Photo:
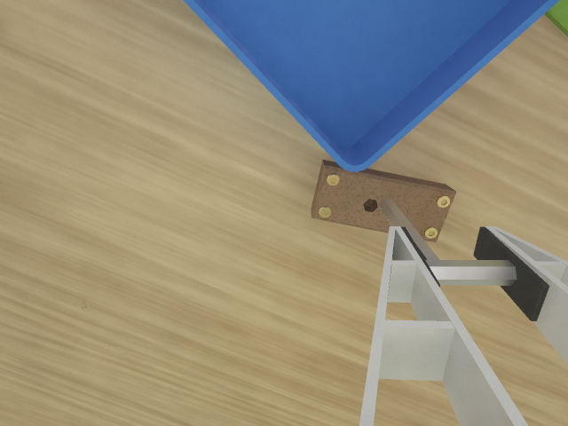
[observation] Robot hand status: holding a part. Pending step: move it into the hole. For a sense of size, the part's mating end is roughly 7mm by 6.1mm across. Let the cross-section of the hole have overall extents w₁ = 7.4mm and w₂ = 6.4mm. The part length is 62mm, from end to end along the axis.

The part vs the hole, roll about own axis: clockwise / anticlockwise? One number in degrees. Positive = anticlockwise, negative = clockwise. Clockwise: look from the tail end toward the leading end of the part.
13
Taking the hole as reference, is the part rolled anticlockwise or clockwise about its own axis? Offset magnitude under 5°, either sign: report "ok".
Anticlockwise
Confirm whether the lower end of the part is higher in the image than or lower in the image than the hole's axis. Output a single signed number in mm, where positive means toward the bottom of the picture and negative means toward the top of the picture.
-3.7
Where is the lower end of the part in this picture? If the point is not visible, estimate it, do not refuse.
(386, 204)
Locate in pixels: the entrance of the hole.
(370, 205)
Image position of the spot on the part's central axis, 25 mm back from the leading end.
(401, 226)
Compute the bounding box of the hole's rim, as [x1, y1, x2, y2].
[363, 198, 377, 212]
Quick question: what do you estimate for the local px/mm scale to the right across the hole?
2.1
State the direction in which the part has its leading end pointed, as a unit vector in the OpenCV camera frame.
[0.05, -0.36, 0.93]
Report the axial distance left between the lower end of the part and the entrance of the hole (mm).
8.1
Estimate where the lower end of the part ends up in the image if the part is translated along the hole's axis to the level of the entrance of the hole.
(381, 198)
